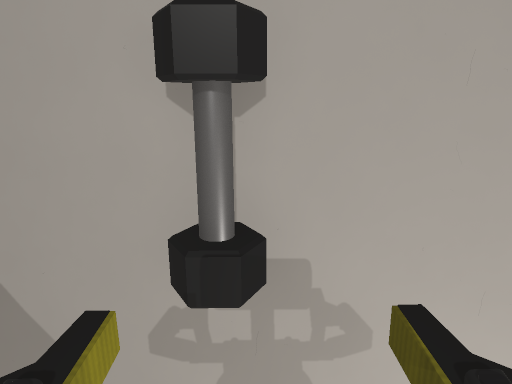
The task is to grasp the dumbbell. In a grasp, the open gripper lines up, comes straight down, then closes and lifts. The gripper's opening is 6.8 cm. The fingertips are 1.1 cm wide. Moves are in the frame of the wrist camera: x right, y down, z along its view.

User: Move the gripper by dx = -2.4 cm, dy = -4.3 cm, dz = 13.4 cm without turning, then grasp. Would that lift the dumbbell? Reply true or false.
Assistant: false

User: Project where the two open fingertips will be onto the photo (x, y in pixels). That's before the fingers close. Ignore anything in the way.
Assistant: [160, 177] and [271, 176]

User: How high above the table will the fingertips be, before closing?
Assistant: 4.3 cm

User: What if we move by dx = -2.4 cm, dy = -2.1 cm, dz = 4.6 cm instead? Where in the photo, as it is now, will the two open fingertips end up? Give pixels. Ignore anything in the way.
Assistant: [99, 227] and [281, 224]

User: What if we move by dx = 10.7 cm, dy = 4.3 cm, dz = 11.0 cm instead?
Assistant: [387, 333] and [510, 330]
